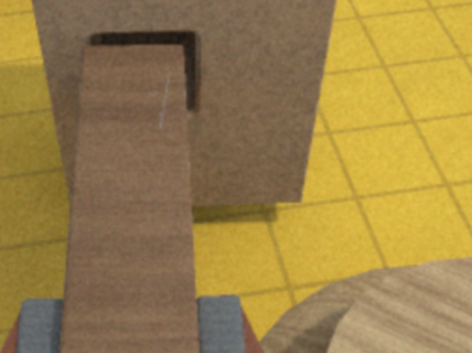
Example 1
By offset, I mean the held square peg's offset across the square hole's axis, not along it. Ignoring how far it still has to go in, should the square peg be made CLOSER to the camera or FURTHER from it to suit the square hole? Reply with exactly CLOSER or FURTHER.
CLOSER
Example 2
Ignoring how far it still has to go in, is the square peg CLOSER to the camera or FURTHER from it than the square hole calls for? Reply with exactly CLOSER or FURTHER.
FURTHER
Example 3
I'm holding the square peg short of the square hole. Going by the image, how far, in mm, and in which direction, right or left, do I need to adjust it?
2.1 mm, right
